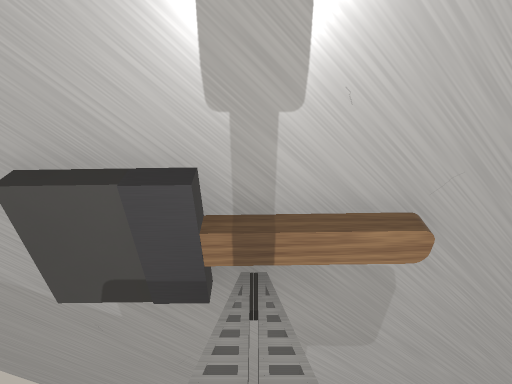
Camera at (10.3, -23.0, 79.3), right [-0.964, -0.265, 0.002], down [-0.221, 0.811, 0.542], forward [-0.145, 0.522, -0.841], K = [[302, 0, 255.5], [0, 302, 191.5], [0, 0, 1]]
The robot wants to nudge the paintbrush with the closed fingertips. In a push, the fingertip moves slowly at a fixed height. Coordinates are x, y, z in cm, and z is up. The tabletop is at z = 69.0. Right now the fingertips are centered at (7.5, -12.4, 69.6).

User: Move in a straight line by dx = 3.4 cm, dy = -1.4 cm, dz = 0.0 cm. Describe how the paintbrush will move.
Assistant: It slides along with almost no turn.

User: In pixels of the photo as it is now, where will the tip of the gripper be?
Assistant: (184, 241)

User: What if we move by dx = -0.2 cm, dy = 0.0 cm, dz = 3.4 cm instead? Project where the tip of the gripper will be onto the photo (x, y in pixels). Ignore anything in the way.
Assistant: (260, 349)
